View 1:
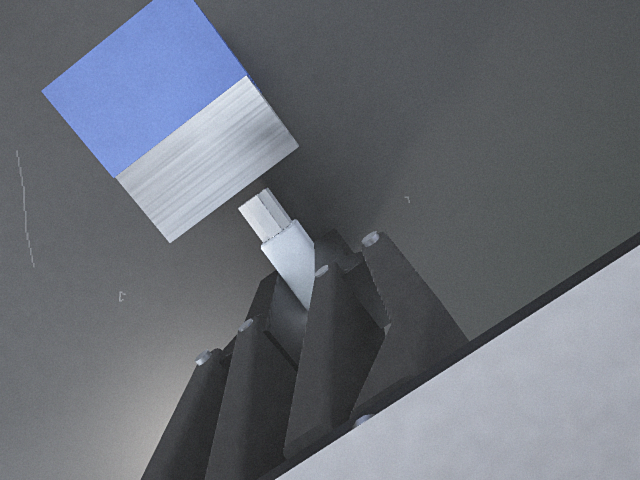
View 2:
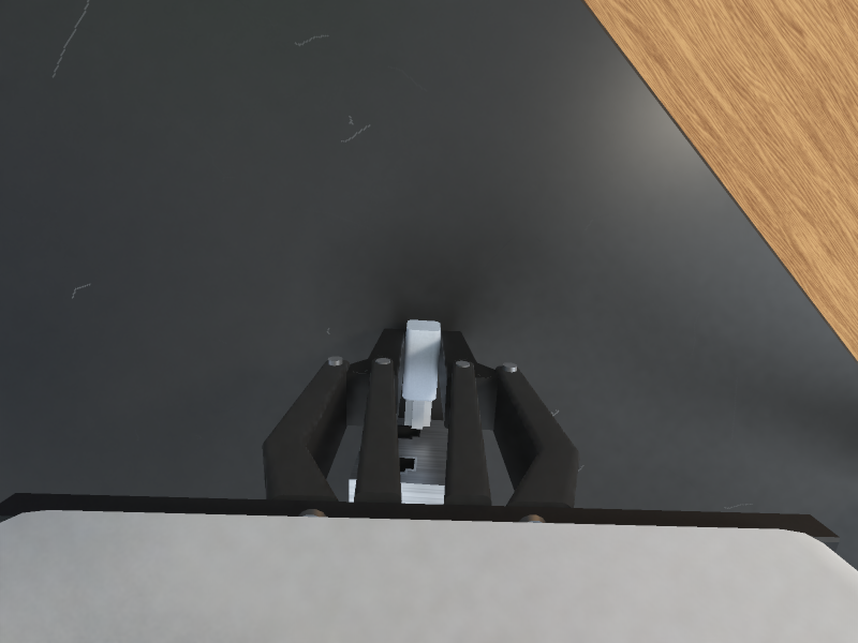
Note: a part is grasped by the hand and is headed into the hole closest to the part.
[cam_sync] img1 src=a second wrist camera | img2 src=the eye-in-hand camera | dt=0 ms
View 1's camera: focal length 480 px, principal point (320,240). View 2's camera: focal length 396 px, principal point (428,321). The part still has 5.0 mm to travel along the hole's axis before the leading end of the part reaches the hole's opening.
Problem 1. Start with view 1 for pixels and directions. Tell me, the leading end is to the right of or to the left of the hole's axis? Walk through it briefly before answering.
Leading end at (252,197), hole at (256,176)
Gap along the axis ≈ 5.0 mm
Pushed straight in, it lands at (243,185)
Its miss has a component of 16.1 px left
Scale that way ≈ 2.9 px/mm
Offset = 16.1 / 2.9 = 5.6 mm
=> left
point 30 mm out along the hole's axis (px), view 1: (308,244)
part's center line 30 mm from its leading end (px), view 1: (303,266)
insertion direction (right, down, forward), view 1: [-0.59, -0.78, -0.19]
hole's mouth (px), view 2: (405,430)
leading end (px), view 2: (417,422)
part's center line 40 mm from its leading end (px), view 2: (422,341)
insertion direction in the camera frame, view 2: [-0.05, 0.96, 0.27]
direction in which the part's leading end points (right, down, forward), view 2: [-0.07, 0.95, 0.32]
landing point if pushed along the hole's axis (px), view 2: (416,431)
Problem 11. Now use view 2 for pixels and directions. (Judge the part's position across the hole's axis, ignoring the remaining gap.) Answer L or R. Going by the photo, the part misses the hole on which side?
R
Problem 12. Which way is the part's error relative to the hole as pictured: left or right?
Right
